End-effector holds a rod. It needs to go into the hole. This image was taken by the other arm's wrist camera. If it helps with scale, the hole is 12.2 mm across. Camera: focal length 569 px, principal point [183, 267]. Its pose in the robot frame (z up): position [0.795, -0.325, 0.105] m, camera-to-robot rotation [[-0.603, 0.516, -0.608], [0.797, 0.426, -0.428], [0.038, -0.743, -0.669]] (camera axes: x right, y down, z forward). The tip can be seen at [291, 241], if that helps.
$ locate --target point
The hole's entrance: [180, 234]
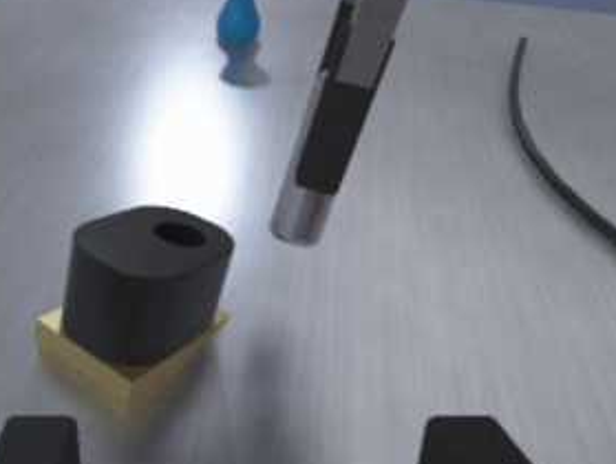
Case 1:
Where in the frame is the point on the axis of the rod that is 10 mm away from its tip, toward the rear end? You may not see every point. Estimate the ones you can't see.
[305, 199]
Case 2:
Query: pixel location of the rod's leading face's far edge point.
[290, 237]
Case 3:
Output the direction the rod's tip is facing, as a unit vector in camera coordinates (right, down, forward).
[-0.27, 0.93, 0.26]
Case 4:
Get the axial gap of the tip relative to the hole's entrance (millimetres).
3.6
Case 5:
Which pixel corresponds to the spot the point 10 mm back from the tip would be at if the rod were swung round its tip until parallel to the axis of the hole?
[305, 200]
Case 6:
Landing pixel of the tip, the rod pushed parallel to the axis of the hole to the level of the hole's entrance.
[286, 254]
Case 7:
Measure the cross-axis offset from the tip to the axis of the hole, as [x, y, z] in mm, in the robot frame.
[14.3, -20.3, 4.4]
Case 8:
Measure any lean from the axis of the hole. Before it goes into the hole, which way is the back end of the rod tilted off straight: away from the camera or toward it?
The back end is tilted 13° away from the camera.
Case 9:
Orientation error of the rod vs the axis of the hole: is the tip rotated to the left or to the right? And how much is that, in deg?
1° left
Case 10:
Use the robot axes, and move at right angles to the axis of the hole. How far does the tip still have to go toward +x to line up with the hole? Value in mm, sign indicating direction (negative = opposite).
+14.3
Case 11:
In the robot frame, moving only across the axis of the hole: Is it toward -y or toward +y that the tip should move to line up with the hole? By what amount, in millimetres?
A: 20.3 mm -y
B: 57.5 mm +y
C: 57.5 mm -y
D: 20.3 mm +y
A
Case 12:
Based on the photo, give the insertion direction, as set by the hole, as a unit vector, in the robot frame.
[0.30, 0.00, -0.96]
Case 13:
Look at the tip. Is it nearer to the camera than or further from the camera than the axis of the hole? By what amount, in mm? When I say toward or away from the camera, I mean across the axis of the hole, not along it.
5.5 mm further
